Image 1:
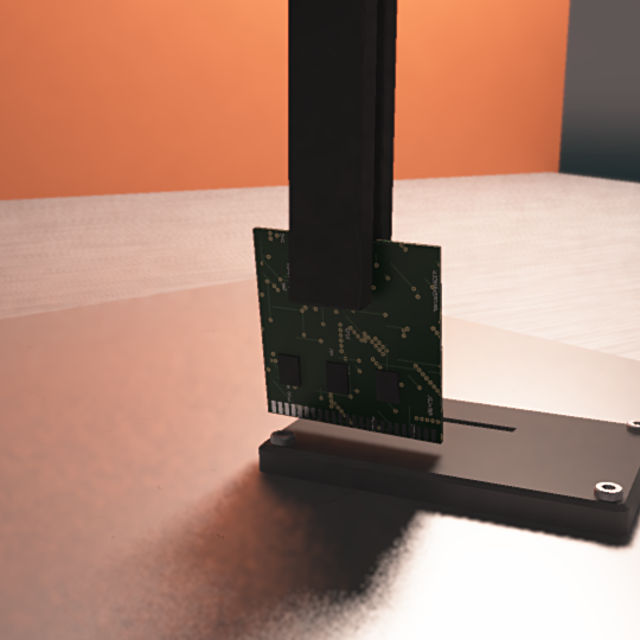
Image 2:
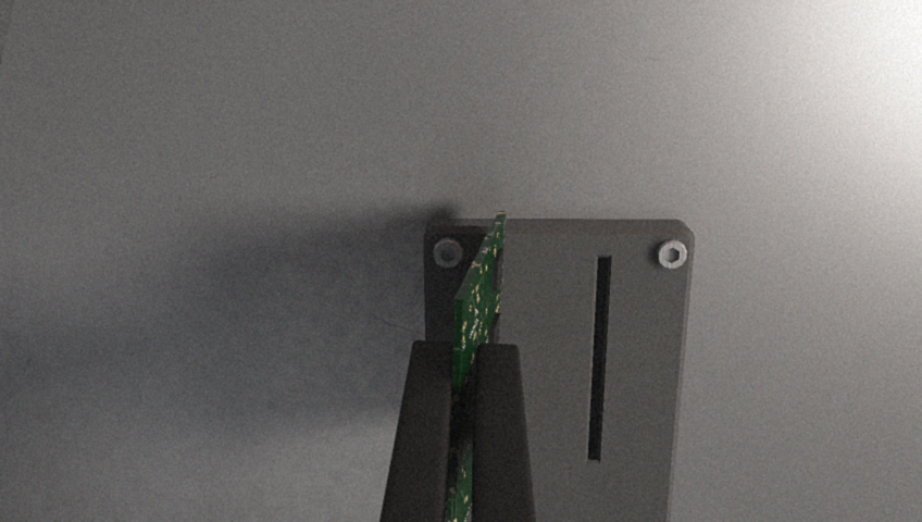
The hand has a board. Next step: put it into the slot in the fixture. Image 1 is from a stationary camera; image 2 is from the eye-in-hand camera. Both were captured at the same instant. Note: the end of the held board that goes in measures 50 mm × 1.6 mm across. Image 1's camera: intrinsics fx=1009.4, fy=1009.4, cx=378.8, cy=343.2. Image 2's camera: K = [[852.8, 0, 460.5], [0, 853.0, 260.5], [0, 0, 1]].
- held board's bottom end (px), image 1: (352, 426)
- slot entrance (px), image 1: (424, 416)
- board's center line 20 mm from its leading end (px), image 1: (349, 357)
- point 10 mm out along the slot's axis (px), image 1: (425, 382)
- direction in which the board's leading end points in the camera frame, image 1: [0.03, 0.92, 0.39]
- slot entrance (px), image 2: (597, 363)
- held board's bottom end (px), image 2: (496, 320)
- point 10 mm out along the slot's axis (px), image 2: (603, 384)
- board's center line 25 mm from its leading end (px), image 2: (479, 369)
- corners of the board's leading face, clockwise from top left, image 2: (498, 213), (506, 213), (494, 418), (488, 417)
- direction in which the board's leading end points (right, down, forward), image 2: [0.18, -0.32, 0.93]
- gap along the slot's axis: 0.0026 m
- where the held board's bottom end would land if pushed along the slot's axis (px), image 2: (496, 315)
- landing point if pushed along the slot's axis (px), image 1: (352, 436)
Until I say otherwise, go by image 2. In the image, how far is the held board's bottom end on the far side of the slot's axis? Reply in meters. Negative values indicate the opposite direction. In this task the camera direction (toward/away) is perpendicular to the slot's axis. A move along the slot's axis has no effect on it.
-0.0159
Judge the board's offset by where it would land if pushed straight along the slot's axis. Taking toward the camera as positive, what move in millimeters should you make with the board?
-15.9 mm
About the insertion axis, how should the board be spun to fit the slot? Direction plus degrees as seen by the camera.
CCW 2°
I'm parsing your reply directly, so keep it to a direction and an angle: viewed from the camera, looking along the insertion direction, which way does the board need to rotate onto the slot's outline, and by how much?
counterclockwise 2°
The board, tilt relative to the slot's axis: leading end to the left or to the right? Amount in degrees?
right, 9°
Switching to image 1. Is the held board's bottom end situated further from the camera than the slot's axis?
no
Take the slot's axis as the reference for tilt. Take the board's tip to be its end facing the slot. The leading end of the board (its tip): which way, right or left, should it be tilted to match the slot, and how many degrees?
Left, 3°
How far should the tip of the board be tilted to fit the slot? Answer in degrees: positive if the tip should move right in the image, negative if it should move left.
-3°
